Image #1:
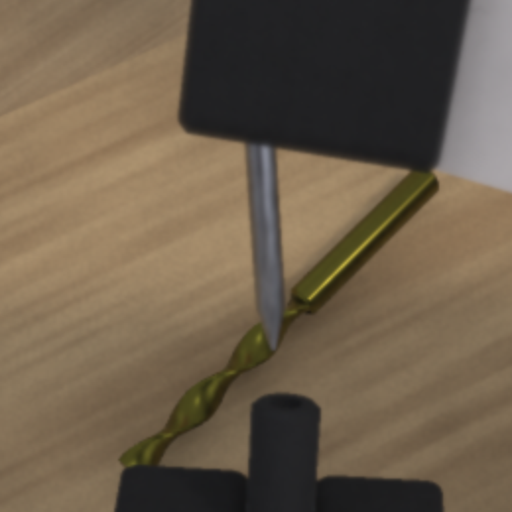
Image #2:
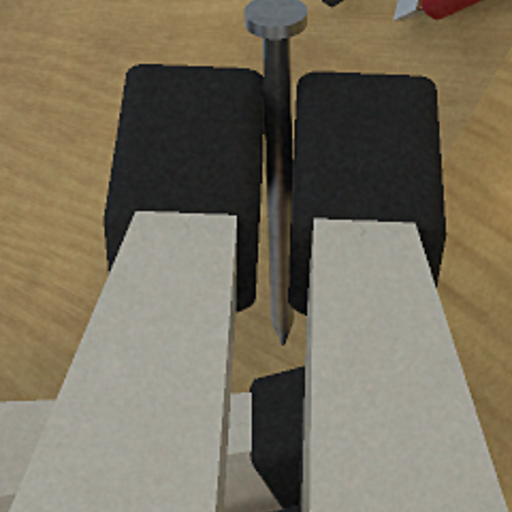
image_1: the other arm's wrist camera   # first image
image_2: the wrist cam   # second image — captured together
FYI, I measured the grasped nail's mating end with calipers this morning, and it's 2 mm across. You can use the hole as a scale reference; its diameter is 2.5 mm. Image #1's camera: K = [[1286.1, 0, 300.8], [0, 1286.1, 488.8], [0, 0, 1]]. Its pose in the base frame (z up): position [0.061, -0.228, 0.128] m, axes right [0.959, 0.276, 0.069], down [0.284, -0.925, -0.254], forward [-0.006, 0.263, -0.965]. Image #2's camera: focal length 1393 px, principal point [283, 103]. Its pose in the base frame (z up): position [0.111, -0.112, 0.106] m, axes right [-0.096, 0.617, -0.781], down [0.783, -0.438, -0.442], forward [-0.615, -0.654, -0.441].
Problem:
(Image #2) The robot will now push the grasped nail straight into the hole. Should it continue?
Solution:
Not yet. Swing the grasped nail's back end 6 degrees closer to the camera, pivoting on its tip. Shift the grasped nail 4.3 mm right and 0.8 mm closer to the camera. Then guide it straight in.

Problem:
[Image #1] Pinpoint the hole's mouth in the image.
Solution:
[286, 402]

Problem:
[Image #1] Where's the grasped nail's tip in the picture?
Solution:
[273, 349]

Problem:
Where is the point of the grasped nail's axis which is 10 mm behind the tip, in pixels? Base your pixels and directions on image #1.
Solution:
[263, 202]

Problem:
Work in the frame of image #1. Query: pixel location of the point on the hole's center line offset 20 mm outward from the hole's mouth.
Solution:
[301, 118]

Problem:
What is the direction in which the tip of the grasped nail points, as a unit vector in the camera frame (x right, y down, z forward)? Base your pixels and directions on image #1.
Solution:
[0.05, 0.91, 0.41]

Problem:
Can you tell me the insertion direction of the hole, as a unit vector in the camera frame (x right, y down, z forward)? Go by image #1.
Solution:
[-0.06, 0.92, 0.39]

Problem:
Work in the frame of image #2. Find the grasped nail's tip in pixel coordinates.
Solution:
[283, 344]

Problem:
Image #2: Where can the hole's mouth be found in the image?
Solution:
[332, 394]

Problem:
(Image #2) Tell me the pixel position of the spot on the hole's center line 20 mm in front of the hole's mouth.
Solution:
[340, 227]

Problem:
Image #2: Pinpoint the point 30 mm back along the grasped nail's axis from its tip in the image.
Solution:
[276, 34]

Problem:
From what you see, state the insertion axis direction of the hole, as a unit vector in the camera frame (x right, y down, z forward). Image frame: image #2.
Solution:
[-0.01, 0.77, 0.64]

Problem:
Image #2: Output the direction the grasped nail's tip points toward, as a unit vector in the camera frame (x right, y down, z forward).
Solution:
[0.02, 0.83, 0.56]

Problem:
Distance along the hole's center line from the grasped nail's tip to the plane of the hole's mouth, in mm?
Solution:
5.2 mm

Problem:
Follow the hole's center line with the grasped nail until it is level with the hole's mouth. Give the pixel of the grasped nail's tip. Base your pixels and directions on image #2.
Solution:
[282, 384]

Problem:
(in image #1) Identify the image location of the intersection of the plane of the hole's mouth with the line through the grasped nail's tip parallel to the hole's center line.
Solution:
[269, 421]
